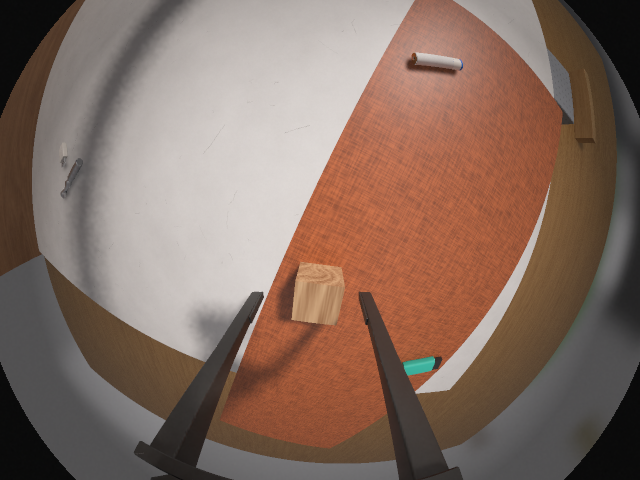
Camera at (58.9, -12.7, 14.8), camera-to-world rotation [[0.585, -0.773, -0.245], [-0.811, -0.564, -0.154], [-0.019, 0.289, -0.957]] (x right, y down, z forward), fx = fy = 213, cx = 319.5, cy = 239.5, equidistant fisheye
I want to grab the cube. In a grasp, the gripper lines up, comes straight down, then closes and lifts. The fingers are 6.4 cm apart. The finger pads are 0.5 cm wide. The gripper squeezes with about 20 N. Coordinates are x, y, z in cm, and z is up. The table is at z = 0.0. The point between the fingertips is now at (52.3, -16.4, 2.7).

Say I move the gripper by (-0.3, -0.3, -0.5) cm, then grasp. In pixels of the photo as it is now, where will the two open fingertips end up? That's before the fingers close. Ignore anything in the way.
(266, 295) and (358, 295)

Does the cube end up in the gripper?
Yes

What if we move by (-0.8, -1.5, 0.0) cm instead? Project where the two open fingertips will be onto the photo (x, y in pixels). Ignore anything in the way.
(275, 312) and (366, 312)

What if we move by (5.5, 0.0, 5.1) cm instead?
(300, 265) and (457, 260)

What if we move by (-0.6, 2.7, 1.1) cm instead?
(220, 285) and (319, 288)
